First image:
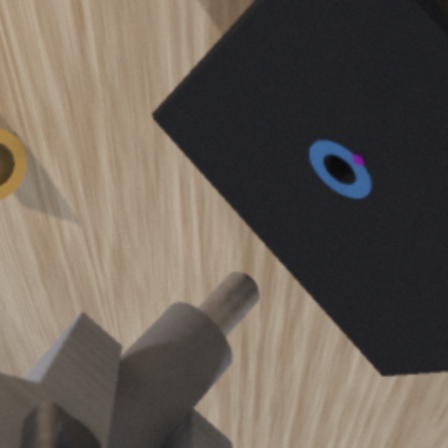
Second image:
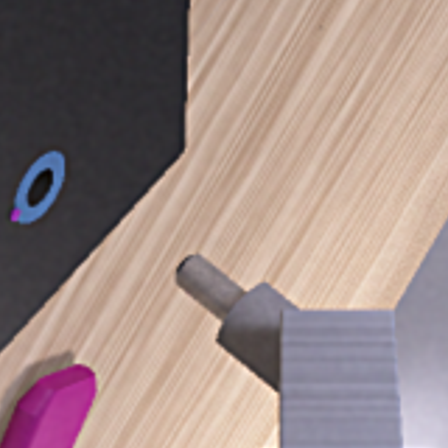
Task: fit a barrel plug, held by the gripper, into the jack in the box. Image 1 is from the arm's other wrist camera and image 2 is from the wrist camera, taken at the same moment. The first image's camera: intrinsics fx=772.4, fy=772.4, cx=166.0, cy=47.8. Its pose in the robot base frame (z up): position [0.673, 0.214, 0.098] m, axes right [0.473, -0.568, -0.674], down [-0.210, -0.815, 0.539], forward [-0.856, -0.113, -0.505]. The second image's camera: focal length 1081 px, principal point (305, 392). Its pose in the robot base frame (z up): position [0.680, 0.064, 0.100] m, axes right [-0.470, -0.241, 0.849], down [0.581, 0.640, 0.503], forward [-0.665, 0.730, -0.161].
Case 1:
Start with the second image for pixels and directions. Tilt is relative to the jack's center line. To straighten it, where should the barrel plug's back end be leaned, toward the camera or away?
It should be leaned away from the camera.

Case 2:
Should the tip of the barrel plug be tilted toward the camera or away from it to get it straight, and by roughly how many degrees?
Toward the camera, 2°

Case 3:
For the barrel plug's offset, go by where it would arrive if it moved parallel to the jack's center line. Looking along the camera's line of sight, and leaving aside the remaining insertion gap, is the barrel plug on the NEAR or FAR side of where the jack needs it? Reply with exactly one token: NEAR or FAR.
NEAR

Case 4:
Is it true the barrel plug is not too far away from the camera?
Yes

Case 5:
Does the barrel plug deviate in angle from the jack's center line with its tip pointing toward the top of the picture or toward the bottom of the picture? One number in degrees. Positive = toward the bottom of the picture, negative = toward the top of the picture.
-8
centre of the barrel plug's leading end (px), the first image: (247, 283)
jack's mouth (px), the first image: (339, 169)
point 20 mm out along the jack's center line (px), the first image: (263, 253)
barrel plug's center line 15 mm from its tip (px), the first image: (180, 355)
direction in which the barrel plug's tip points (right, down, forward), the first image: [0.65, -0.44, 0.62]
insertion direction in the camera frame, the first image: [0.67, -0.54, 0.51]
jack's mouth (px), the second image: (40, 187)
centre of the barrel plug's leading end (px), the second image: (184, 266)
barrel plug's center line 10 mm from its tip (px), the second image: (237, 309)
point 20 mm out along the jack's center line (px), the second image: (154, 254)
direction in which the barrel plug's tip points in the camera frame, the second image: [-0.76, -0.62, 0.19]
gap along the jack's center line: 25.0 mm
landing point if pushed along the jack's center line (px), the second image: (39, 182)
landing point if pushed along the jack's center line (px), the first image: (344, 175)
